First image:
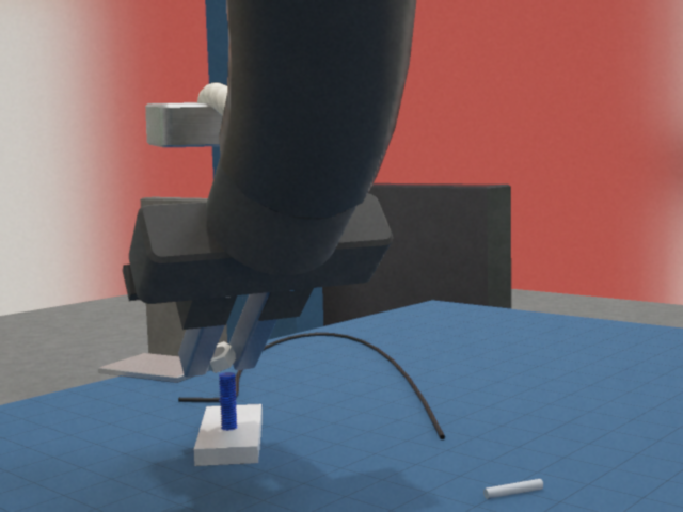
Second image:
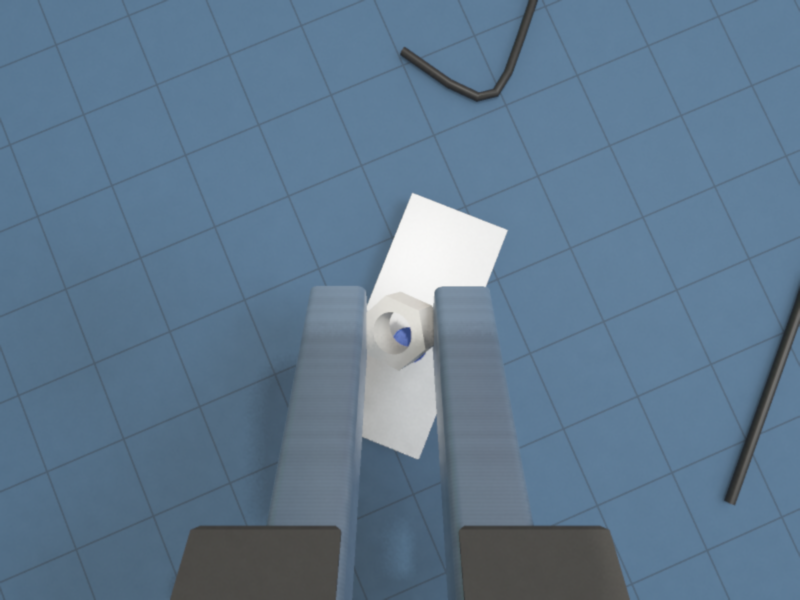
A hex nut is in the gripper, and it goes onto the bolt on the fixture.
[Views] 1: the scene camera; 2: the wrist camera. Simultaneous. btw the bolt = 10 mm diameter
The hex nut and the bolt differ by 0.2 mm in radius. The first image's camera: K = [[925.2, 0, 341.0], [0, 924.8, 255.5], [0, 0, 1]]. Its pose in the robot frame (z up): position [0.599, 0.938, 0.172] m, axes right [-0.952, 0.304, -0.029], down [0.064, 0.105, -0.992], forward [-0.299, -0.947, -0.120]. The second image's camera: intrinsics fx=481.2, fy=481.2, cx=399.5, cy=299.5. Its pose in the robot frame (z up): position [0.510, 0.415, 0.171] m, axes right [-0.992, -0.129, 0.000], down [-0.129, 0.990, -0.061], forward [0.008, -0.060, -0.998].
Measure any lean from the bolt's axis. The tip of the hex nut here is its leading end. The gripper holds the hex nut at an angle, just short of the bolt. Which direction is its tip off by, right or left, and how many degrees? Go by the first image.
Right, 22 degrees
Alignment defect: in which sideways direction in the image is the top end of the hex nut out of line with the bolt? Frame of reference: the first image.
Left
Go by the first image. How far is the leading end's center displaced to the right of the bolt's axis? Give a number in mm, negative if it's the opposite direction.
-2.1
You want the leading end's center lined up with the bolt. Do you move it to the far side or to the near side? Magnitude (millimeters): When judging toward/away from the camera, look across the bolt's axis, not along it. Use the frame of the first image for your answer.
4.4 mm to the near side
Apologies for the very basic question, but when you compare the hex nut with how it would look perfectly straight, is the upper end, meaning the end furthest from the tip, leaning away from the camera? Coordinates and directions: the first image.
No
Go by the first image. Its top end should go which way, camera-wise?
Away from the camera.
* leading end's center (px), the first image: (222, 363)
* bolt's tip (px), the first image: (226, 374)
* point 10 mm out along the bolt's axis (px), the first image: (226, 357)
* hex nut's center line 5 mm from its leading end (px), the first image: (219, 356)
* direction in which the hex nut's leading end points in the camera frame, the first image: [0.35, 0.81, 0.46]
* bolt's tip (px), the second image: (409, 345)
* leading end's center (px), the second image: (407, 326)
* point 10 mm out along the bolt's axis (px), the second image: (410, 346)
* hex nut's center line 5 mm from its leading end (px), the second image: (398, 330)
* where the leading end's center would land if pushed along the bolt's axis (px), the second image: (407, 326)
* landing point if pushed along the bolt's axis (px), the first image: (223, 372)
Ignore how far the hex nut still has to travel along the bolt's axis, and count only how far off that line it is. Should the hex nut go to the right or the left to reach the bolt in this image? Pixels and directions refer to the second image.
The right
